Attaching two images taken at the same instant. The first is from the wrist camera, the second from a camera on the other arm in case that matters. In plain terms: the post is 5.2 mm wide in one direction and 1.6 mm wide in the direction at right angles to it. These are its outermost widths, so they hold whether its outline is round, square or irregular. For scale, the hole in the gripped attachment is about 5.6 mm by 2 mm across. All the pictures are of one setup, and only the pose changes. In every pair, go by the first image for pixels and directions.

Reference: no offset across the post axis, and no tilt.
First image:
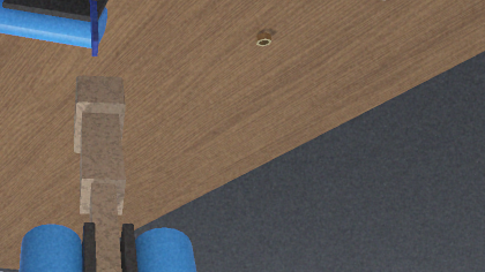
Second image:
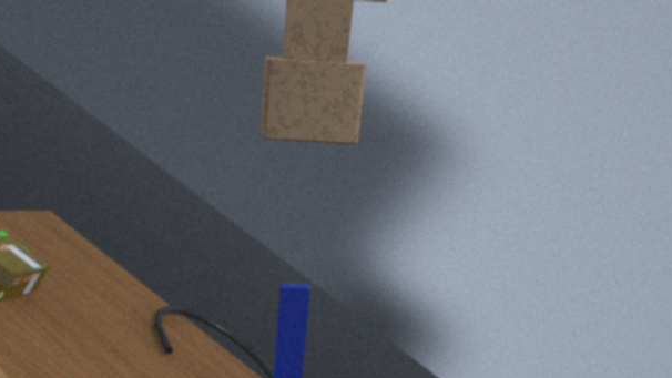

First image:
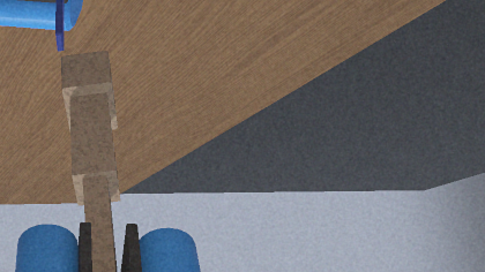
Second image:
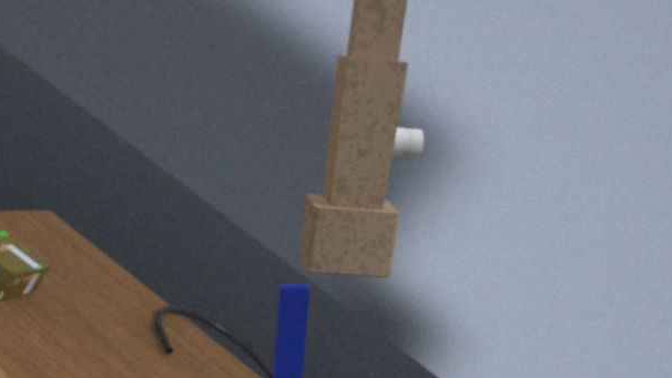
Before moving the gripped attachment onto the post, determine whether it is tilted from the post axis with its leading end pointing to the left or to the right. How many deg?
Left, 2°
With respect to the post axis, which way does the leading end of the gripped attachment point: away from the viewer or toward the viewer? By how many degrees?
Toward, 2°
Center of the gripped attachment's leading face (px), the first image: [88, 76]
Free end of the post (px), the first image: [59, 43]
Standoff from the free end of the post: 2 mm
